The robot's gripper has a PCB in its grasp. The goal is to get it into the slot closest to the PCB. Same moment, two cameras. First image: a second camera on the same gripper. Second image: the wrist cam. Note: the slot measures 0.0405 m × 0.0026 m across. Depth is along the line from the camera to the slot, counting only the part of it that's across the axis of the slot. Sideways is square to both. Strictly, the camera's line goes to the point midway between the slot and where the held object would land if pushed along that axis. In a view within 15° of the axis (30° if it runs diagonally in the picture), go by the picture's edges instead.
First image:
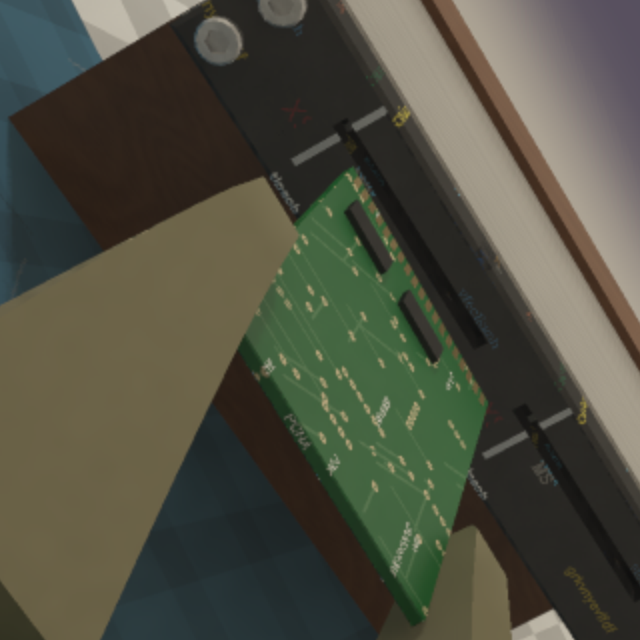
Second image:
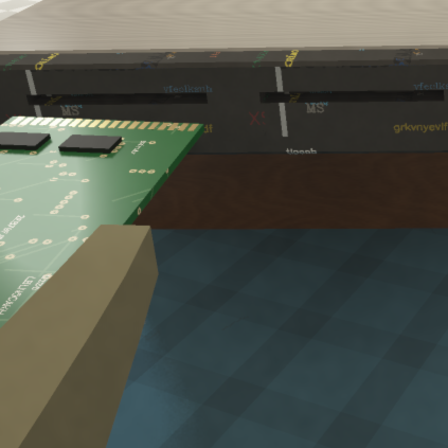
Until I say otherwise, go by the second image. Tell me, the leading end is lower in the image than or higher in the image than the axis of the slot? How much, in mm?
higher, 0.5 mm
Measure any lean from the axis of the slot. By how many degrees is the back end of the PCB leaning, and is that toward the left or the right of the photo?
1.5°, toward the left.
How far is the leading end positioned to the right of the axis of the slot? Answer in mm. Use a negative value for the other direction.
+4.5
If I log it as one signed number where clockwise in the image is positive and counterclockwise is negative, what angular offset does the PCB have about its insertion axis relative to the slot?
2.3°
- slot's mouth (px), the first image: [412, 237]
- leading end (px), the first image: [418, 290]
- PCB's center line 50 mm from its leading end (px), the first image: [353, 413]
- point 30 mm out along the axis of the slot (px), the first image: [385, 295]
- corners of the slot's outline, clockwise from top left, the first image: [332, 126], [346, 117], [488, 342], [474, 350]
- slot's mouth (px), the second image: [116, 99]
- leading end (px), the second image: [108, 123]
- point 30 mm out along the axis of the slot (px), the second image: [54, 154]
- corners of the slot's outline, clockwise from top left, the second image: [26, 94], [206, 92], [207, 103], [28, 105]
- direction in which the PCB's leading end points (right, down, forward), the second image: [0.06, -0.44, 0.90]
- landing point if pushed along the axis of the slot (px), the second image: [136, 97]
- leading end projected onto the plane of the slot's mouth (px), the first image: [429, 261]
